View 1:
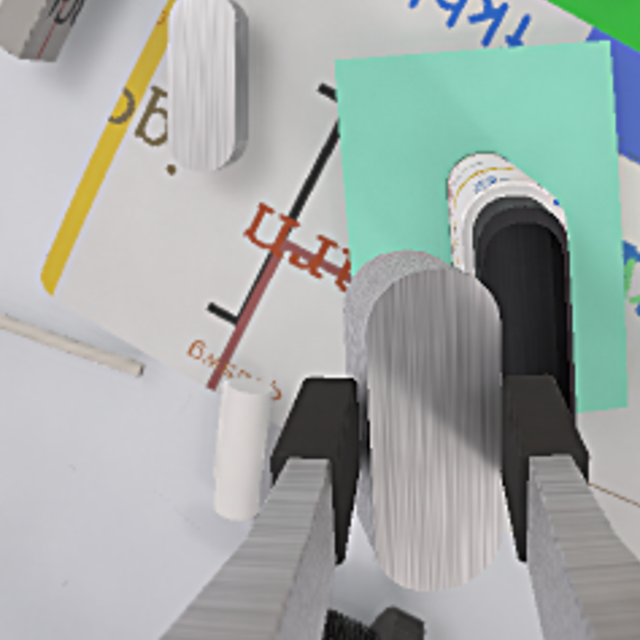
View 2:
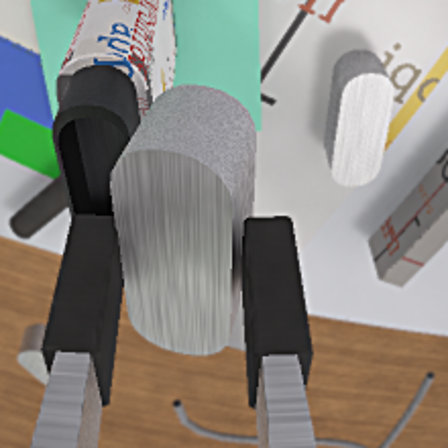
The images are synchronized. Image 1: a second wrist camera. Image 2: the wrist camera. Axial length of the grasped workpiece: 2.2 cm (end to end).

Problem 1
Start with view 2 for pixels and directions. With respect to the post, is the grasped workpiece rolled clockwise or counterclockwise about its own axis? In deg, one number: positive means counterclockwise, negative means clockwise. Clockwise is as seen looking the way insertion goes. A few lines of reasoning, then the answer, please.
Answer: Across its leading end, its midline runs from (154, 189) to (254, 206)
Matched to the post, that would run from (154, 191) to (254, 204)
So it's rolled about 3° clockwise
Final answer: -3

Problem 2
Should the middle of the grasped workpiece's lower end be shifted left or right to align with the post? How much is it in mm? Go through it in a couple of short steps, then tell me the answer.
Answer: Leading end at (203, 198), post at (102, 199)
Gap along the axis ≈ 9.7 mm
Pushed straight on, it lands at (203, 171)
Its miss has a component of 97.3 px right
Scale that way ≈ 4.26 px/mm
Offset = 97.3 / 4.26 = 22.8 mm
Final answer: 22.8 mm left

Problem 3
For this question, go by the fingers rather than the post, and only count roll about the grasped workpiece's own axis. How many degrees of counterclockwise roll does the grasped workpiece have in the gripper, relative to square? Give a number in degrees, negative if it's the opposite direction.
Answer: 1

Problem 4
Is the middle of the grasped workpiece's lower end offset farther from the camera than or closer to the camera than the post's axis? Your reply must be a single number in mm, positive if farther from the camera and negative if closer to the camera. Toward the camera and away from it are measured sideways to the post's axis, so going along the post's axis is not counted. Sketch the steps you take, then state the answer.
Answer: View 2: leading end at (203, 198), post at (102, 199)
View 1: leading end at (406, 401), post at (528, 340)
Let g be the gap along the axis, d the offset away from view 2's camera, and s the offset to the right in view 2
s ≈ 22.8 mm
In view 2 it looks -4.4 mm out along the axis: 0.66 g + 0.75 d - 0.08 s = -4.4
In view 1 it looks 2.1 mm out along the axis: 0.3 g - 0.83 d - 0.47 s = 2.1
Solving: g = 9.7 mm, d = -11.9 mm
Final answer: -11.9

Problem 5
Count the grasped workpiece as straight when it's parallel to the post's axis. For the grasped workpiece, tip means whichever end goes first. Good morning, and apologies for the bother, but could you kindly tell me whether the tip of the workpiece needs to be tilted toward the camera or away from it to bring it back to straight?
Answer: Away

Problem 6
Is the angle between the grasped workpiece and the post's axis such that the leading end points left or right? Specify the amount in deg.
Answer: 15° right

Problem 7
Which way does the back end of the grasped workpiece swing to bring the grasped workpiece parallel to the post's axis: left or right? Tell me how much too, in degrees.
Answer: 15° right
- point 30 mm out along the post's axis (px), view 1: (549, 389)
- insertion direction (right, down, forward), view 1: [-0.02, -0.04, 1.00]
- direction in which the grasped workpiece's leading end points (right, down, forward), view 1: [-0.27, -0.01, 0.96]
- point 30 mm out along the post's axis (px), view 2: (85, 292)
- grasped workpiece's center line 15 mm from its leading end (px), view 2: (184, 245)
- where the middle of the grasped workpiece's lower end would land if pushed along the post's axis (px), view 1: (407, 385)
